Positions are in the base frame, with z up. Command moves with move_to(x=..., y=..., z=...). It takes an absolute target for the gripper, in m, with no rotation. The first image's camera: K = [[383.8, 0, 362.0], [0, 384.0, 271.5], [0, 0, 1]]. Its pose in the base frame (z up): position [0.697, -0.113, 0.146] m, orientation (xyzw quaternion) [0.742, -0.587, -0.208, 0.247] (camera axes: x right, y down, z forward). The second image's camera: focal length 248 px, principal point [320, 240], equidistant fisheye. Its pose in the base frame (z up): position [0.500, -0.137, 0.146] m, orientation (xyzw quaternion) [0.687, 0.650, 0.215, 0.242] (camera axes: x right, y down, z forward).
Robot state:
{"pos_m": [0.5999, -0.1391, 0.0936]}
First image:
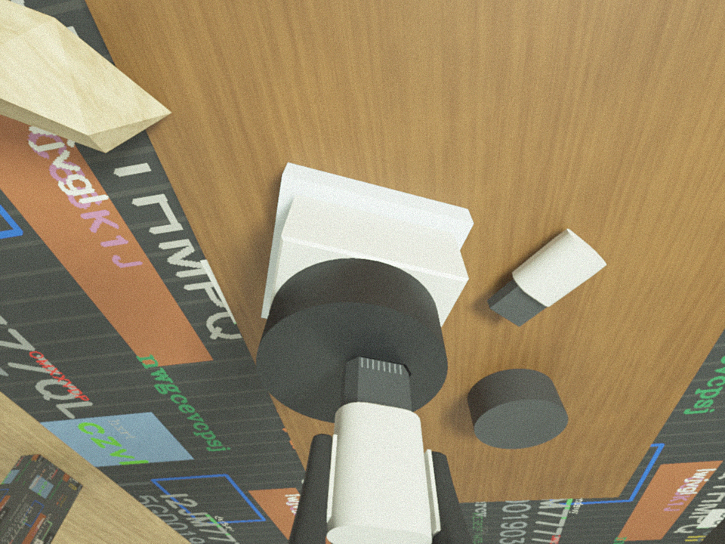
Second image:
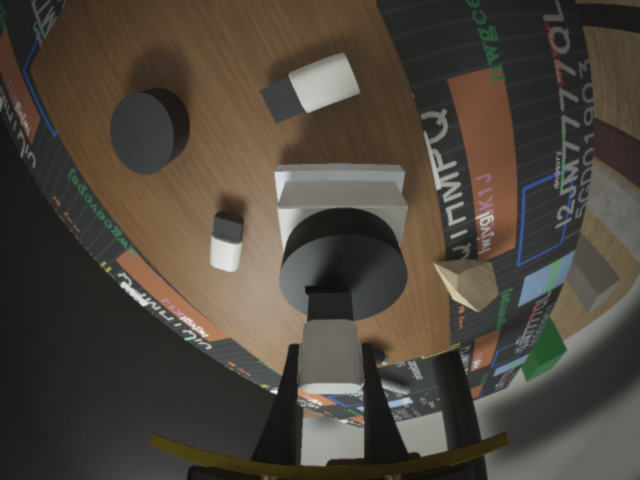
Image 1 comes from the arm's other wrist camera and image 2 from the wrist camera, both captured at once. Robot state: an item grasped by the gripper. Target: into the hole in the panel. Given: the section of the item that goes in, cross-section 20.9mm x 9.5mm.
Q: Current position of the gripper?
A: [0.5999, -0.1391, 0.0936]

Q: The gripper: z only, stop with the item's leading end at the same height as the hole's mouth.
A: move_to(x=0.5999, y=-0.1391, z=0.0916)

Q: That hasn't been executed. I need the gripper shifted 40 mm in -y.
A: move_to(x=0.5999, y=-0.1791, z=0.0936)
